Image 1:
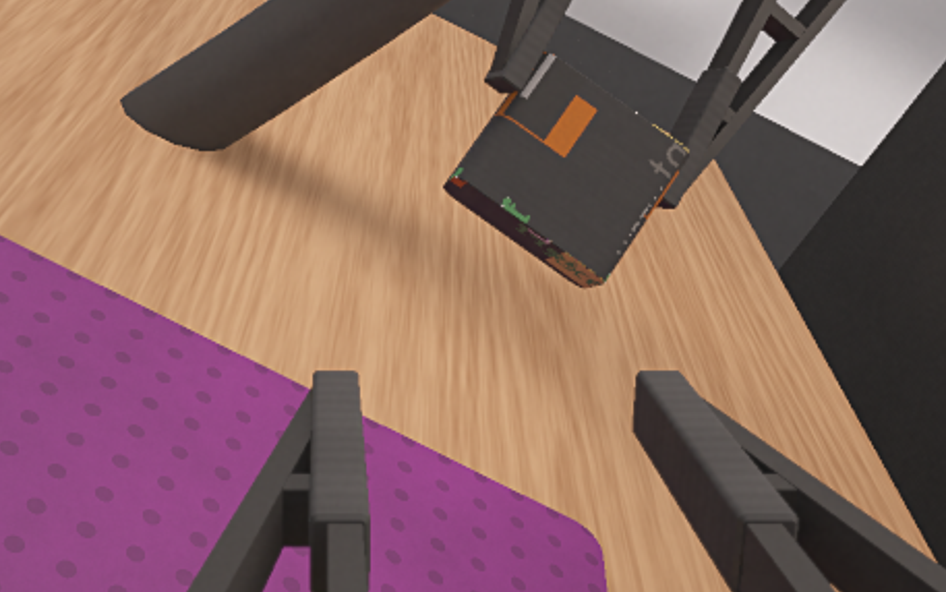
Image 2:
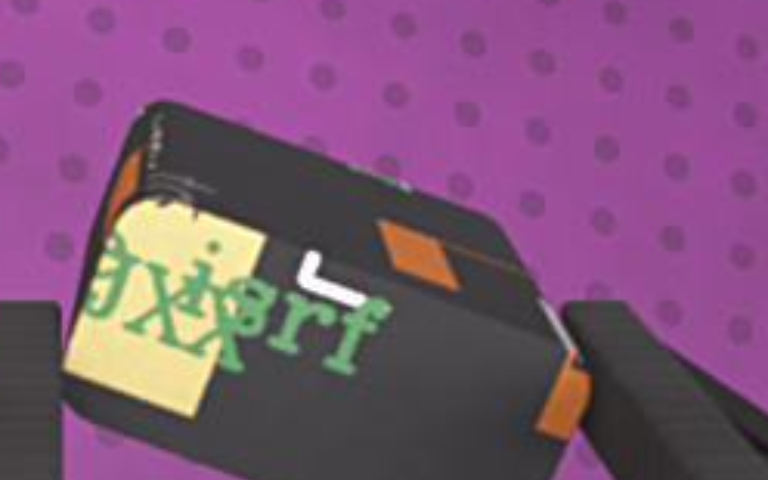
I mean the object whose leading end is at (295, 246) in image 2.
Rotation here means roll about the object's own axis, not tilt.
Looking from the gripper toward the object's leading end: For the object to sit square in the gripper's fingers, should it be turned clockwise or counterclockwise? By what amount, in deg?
19 degrees counterclockwise

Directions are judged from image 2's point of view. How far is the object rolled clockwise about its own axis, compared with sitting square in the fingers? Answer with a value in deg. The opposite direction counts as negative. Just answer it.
19

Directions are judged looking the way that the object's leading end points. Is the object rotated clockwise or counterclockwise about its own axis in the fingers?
clockwise

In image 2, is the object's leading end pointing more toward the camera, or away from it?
away

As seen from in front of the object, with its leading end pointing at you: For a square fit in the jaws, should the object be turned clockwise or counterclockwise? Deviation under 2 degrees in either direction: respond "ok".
clockwise
